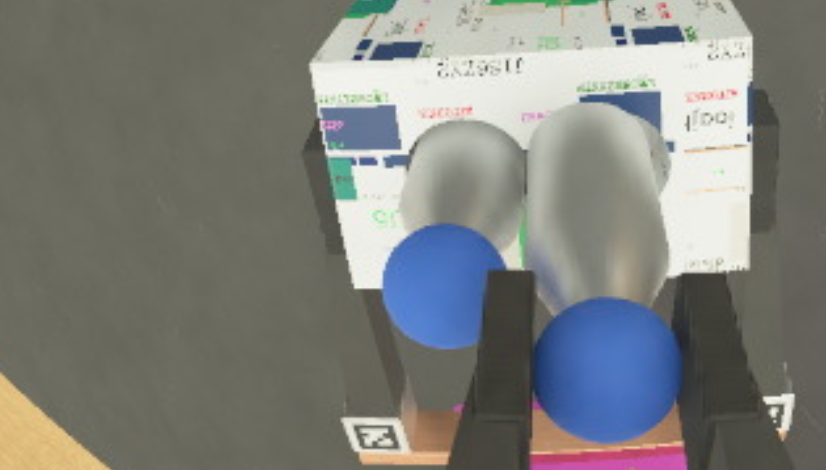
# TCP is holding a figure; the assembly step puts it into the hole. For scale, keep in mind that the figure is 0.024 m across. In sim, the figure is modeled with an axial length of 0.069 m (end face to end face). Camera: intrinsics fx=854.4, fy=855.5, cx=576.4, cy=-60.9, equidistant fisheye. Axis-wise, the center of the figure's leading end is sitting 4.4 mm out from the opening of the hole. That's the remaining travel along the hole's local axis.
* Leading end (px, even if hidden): [588, 152]
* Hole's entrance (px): [607, 167]
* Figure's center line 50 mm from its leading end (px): [603, 328]
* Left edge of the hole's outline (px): [544, 173]
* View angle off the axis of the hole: 29°
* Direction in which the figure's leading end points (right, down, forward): [-0.03, -0.31, 0.95]
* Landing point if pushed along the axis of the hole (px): [587, 142]
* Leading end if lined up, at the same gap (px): [608, 178]
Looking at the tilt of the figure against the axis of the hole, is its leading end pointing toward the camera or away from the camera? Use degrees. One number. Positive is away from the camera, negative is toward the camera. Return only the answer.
-5
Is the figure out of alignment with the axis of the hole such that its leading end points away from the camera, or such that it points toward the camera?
Toward
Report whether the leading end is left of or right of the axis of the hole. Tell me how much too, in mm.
Left, 4 mm
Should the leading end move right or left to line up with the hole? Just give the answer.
Right
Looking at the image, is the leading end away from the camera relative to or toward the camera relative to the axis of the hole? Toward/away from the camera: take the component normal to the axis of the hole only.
Toward
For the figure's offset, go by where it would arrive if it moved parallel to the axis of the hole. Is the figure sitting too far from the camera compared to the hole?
No
